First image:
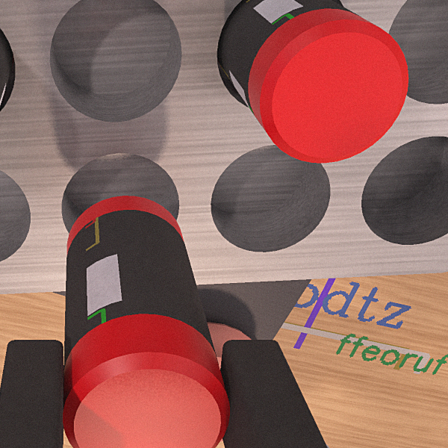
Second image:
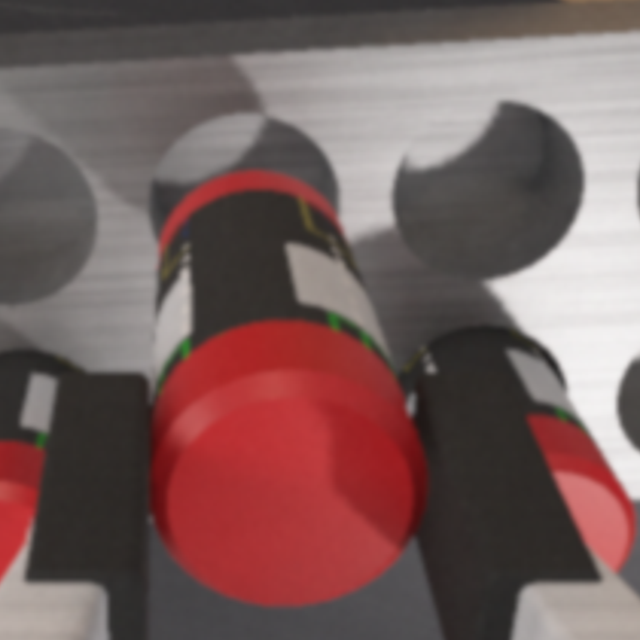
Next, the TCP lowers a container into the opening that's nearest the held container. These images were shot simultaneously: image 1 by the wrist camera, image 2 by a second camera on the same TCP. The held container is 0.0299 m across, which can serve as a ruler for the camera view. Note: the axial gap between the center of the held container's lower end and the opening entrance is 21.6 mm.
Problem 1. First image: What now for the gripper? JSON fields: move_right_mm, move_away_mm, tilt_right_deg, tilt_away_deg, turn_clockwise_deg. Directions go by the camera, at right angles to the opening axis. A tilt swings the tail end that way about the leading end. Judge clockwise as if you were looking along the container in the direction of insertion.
{"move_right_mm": 0.0, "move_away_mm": 0.1, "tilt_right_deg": 0, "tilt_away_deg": 0, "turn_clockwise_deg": 0}
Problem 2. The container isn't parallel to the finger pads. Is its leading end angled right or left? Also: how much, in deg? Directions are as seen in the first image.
0 degrees
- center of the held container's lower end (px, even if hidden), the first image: (124, 244)
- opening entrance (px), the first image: (120, 208)
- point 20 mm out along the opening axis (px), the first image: (124, 242)
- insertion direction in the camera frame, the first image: [0.00, -0.49, 0.87]
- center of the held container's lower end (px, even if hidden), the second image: (252, 256)
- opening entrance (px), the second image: (244, 206)
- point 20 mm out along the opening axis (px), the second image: (251, 251)
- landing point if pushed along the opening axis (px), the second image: (244, 207)
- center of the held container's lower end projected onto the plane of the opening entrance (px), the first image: (120, 208)
